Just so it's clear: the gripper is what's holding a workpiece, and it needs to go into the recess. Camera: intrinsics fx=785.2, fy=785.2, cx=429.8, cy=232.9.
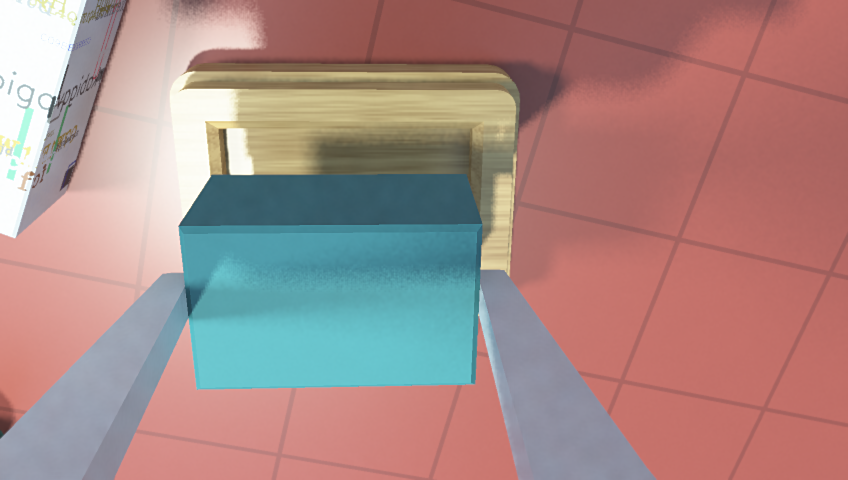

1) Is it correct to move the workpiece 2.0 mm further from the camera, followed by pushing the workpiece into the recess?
Not yet. That move goes the wrong way. Shift the workpiece 2.0 mm nearer to the camera. Then slide it straight in.

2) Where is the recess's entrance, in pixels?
(348, 210)

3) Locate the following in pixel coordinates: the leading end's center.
(342, 245)

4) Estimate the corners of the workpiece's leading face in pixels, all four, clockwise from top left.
(218, 177), (460, 177), (456, 307), (229, 310)

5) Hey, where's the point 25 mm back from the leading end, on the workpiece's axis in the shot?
(335, 305)

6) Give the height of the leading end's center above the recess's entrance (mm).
14.0 mm

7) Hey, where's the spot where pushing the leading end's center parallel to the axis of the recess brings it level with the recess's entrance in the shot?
(345, 219)
